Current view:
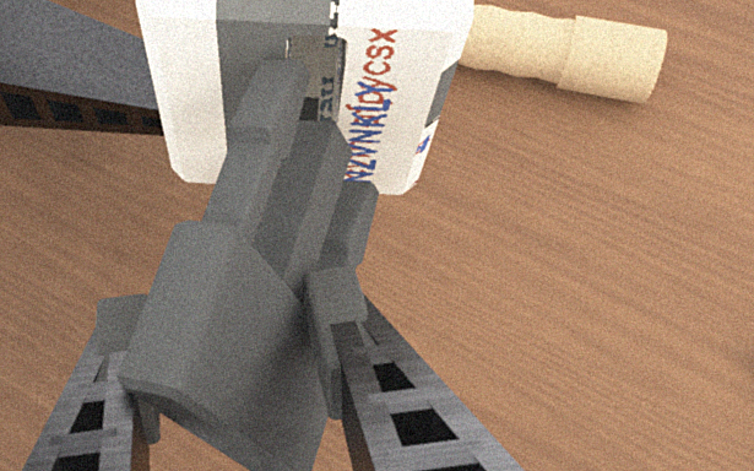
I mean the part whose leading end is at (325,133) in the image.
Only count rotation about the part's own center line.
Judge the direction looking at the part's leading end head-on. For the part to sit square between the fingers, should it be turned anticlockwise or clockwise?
Anticlockwise
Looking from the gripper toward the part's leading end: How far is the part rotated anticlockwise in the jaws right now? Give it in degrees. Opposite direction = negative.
+25
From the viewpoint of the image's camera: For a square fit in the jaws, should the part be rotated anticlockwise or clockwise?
Clockwise
